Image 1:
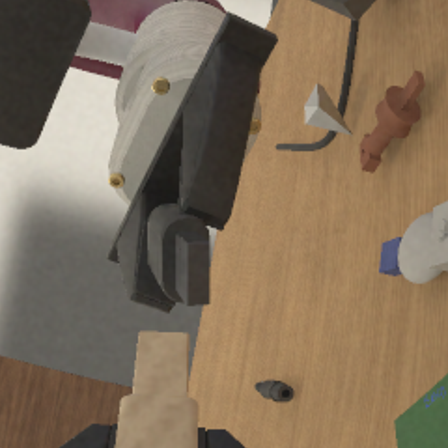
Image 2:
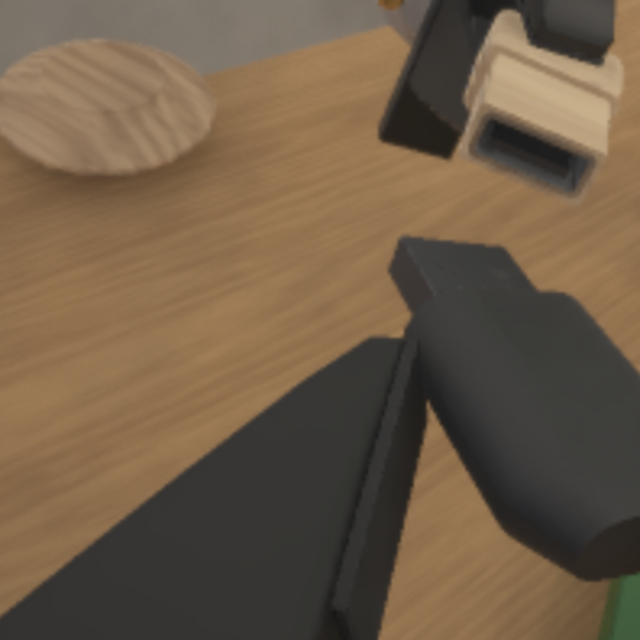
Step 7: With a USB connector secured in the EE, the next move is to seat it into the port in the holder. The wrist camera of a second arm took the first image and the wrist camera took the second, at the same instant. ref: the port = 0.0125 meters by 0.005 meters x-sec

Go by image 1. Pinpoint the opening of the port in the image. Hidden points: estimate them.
[164, 362]
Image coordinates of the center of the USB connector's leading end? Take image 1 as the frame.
[198, 274]
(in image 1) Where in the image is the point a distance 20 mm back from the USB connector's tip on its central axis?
[178, 252]
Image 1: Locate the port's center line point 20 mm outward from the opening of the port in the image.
[169, 281]
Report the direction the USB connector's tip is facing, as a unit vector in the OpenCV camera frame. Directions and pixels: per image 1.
[0.19, 0.08, -0.98]
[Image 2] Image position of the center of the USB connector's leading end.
[446, 258]
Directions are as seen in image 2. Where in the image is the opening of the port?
[531, 156]
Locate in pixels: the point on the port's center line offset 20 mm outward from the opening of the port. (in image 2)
[512, 262]
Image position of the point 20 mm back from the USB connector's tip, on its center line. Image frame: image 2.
[532, 385]
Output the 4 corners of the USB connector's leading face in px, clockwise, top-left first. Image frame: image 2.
[399, 233], [504, 245], [490, 280], [386, 271]
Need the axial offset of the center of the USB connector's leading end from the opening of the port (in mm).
16.4 mm
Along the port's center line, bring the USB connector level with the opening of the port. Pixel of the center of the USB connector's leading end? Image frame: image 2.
[470, 173]
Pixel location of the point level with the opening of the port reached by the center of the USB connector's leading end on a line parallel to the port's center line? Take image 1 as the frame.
[198, 342]
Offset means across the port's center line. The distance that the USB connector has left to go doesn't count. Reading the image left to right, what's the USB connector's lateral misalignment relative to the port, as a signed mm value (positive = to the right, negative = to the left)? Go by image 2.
-6.4 mm
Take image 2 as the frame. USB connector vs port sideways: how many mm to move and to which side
6.4 mm, right
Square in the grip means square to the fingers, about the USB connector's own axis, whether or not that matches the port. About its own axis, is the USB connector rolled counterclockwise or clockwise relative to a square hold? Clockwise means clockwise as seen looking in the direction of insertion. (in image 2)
Clockwise
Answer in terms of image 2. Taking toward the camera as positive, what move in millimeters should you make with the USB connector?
4.3 mm
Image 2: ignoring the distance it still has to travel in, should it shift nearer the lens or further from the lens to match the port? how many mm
nearer the lens, 4.3 mm
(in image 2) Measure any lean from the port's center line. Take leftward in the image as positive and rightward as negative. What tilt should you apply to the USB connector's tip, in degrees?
-30°
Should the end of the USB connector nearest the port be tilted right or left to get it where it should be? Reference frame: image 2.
right
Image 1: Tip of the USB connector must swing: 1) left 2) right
1
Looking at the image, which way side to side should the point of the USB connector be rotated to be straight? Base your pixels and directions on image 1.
Left
